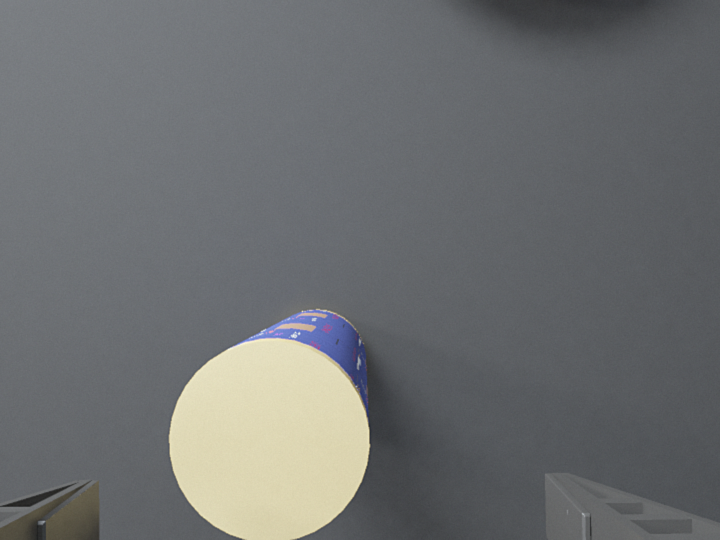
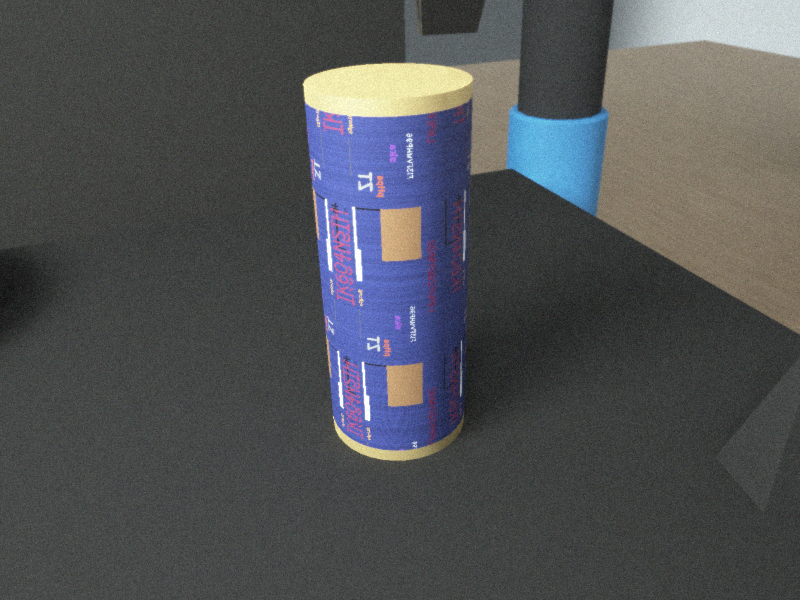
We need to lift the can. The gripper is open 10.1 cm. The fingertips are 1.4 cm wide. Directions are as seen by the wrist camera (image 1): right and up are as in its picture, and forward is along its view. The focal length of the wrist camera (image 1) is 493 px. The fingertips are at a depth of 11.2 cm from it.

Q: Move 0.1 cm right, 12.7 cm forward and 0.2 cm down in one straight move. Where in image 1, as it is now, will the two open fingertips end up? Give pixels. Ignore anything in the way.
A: (239, 387) and (447, 384)

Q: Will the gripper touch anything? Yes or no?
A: Yes
